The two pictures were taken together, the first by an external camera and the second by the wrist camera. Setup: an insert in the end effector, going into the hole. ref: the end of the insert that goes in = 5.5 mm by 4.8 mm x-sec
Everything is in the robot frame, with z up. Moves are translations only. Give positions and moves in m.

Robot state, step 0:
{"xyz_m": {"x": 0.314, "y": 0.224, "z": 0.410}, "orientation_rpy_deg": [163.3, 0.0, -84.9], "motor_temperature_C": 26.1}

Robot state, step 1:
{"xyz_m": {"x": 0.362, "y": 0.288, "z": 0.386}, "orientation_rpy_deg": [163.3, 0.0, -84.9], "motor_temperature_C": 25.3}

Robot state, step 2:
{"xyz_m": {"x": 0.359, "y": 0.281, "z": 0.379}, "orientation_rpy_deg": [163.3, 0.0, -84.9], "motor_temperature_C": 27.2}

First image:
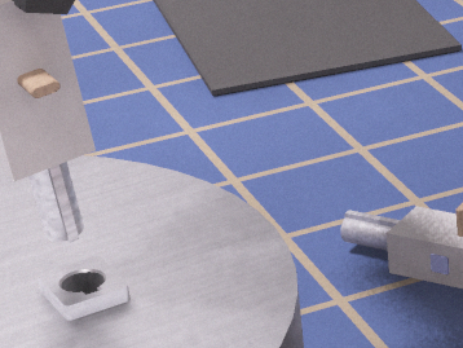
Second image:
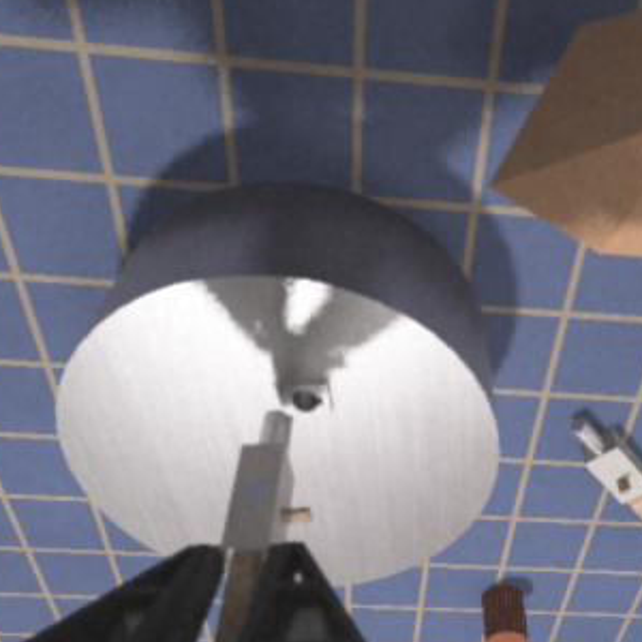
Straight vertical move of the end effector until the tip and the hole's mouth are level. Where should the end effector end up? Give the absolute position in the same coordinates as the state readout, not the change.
{"x": 0.359, "y": 0.281, "z": 0.374}
